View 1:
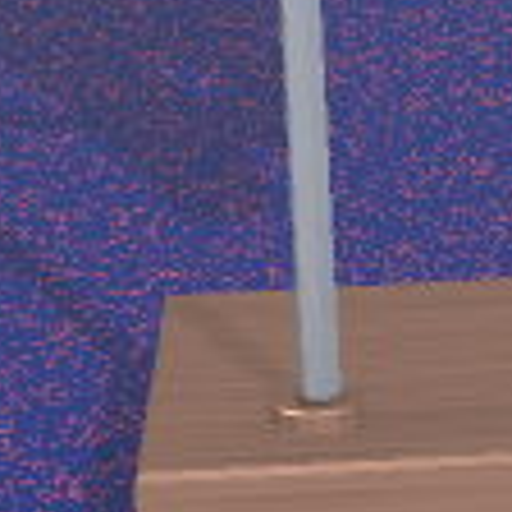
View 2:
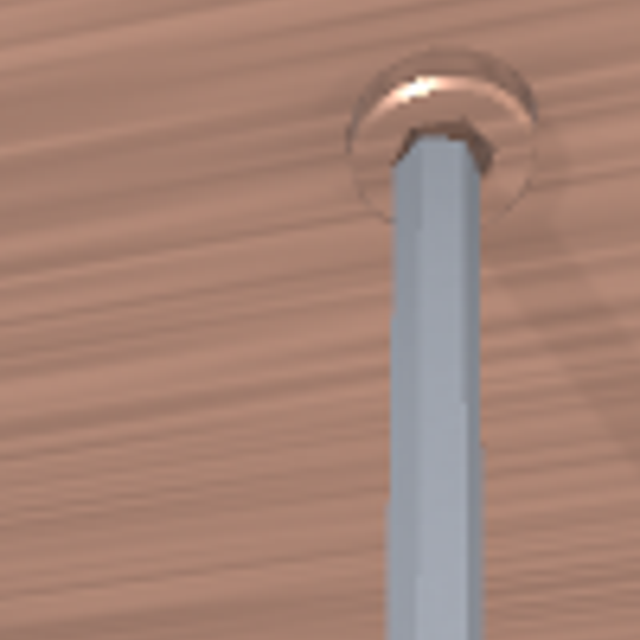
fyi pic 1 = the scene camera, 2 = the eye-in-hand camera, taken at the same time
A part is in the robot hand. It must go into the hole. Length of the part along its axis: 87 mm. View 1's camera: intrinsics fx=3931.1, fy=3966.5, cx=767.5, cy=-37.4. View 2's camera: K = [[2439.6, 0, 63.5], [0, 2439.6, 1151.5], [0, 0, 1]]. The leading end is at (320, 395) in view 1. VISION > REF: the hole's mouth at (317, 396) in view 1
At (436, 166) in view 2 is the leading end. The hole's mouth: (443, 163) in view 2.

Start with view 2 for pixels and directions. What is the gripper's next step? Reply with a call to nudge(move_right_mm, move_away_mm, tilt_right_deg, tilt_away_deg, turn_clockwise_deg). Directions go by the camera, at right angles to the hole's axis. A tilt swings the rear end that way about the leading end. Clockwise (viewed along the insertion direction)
nudge(0.3, -0.1, 0, 0, -17)

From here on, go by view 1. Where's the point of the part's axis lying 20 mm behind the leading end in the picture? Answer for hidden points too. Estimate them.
(311, 212)

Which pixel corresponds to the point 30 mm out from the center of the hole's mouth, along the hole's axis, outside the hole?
(303, 121)

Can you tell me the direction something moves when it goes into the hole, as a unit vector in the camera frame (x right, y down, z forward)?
[0.02, 0.97, 0.25]

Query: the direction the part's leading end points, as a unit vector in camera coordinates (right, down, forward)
[0.02, 0.97, 0.25]

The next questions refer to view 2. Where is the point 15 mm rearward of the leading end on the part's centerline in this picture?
(436, 374)

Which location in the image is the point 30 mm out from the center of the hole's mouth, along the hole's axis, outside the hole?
(442, 606)

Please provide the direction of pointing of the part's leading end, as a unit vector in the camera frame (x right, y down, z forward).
[0.08, -0.87, 0.49]

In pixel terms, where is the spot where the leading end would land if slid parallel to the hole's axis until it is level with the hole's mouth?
(437, 164)

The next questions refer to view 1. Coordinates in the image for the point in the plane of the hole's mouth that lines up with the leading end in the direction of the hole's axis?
(321, 396)
